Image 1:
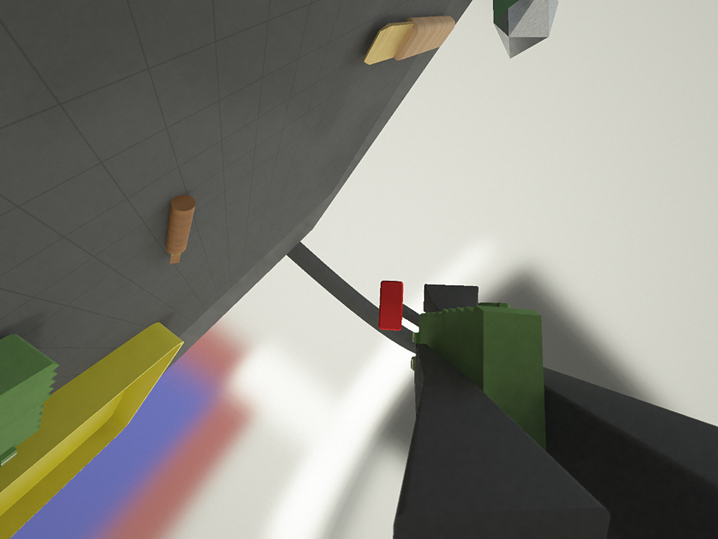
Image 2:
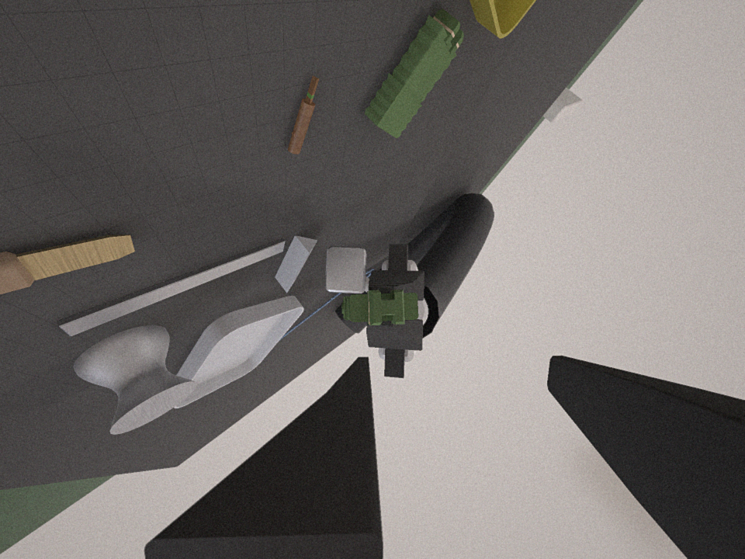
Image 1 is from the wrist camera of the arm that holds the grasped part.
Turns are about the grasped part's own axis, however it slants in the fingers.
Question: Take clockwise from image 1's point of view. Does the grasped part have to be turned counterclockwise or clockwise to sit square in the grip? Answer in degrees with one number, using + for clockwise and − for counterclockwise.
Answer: -5
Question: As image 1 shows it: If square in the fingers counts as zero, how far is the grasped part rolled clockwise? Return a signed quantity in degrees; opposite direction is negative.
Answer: 5
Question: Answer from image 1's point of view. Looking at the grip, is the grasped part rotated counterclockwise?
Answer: No
